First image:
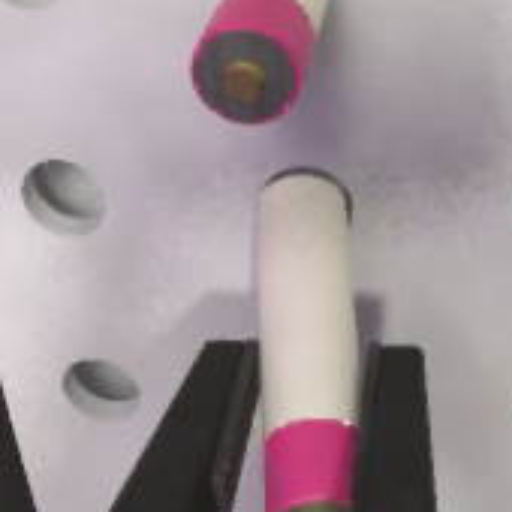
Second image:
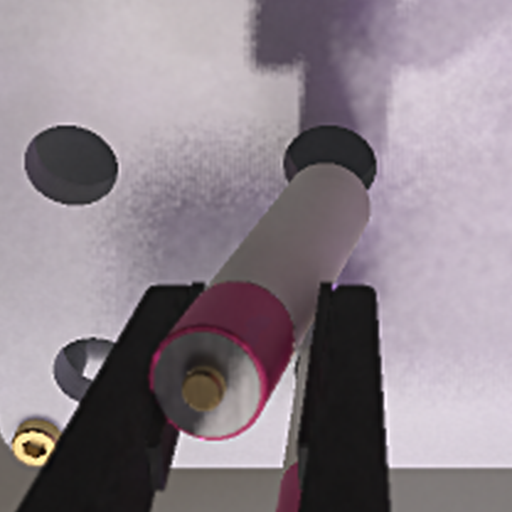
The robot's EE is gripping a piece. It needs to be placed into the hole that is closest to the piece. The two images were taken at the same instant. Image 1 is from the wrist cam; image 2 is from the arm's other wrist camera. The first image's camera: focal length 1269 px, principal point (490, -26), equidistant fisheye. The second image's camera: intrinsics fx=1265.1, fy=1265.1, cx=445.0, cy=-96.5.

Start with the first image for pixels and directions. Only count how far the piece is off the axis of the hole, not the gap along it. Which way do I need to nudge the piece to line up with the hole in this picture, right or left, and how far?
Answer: Right, 0.8 mm
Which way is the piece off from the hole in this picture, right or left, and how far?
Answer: Left, 0.8 mm
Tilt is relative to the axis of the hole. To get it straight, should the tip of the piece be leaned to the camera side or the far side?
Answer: Lean it 12° to the far side.
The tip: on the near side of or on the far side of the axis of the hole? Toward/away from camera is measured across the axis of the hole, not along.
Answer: near side
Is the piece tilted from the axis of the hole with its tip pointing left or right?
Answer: left
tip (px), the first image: (300, 204)
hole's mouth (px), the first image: (307, 206)
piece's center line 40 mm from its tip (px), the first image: (318, 492)
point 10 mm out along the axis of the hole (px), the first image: (296, 251)
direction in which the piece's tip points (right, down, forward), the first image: [-0.15, -0.57, 0.81]
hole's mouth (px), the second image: (330, 166)
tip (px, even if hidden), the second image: (328, 204)
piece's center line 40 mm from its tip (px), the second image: (221, 362)
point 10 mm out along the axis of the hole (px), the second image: (322, 214)
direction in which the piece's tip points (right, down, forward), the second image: [0.15, -0.12, 0.98]
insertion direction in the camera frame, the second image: [0.00, -0.36, 0.93]
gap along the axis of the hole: 4.1 mm
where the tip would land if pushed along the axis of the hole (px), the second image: (331, 185)
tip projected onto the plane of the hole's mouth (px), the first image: (305, 187)
